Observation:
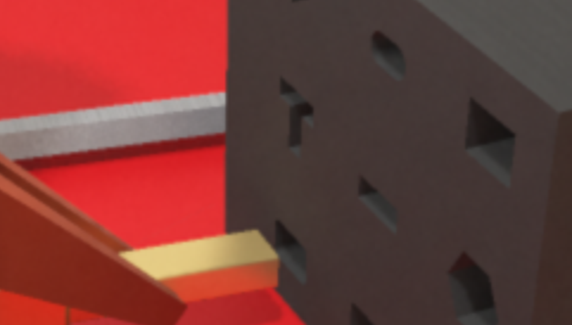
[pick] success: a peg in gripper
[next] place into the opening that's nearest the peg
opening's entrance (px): x=290, y=251
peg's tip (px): x=266, y=258
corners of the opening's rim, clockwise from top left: x=275, y=216, x=307, y=250, x=305, y=287, x=274, y=252
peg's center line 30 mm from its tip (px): x=61, y=293
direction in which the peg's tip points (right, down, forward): [0.93, -0.16, 0.33]
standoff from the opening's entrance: 3.9 mm
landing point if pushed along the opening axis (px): x=291, y=251
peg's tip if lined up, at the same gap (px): x=265, y=258
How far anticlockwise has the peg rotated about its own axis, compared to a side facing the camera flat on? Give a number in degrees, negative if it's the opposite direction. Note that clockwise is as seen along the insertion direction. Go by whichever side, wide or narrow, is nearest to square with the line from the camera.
-32
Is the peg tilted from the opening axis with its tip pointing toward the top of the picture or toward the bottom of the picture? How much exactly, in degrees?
down, 4 degrees
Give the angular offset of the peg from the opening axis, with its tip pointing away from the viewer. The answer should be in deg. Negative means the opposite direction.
-2
